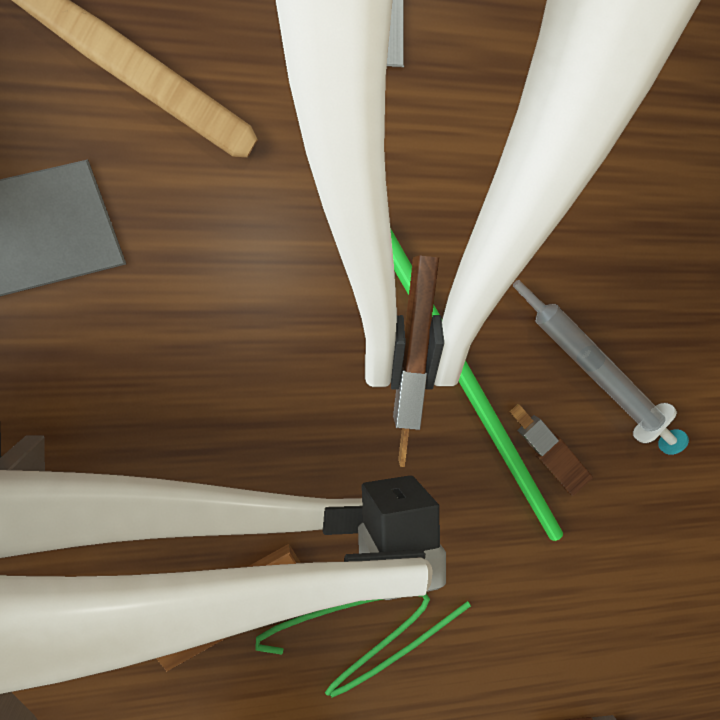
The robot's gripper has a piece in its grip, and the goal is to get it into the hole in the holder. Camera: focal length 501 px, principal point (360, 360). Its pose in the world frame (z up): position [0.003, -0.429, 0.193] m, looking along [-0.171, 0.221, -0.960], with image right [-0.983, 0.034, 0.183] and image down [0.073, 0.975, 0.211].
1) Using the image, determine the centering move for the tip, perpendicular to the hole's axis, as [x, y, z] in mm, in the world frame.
[0.0, 0.1, -3.9]
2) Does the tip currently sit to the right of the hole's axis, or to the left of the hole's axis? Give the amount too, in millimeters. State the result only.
1 mm right
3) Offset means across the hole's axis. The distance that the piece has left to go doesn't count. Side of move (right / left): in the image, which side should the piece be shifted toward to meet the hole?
Left
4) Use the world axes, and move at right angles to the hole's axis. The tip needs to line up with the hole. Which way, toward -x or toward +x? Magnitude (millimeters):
0 mm
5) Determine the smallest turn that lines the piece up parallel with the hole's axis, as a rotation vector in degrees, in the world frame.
[-1, 0, 8]
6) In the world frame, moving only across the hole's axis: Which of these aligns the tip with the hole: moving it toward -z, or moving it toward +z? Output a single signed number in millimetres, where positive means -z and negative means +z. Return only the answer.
4
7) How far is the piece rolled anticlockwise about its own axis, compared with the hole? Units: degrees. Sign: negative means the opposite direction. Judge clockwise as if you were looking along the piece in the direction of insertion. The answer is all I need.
-14.5
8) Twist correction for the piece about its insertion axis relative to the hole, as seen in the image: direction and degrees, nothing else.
counterclockwise 14.5°
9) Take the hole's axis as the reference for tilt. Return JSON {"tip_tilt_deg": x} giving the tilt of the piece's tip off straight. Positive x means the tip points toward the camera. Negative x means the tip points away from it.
{"tip_tilt_deg": 2.5}
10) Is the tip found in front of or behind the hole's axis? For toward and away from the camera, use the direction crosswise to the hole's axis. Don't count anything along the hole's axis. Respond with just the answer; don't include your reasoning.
In front
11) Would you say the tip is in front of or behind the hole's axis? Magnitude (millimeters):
4 mm in front
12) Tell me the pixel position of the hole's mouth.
(398, 493)
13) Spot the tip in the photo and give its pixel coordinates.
(401, 463)
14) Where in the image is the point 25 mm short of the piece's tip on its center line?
(412, 368)
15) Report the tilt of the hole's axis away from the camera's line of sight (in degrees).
63.6
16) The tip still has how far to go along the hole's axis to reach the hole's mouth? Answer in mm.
10 mm
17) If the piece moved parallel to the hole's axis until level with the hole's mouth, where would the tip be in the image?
(402, 499)
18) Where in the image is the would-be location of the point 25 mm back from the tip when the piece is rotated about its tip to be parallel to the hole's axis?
(399, 368)
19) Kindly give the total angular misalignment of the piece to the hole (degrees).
8.1
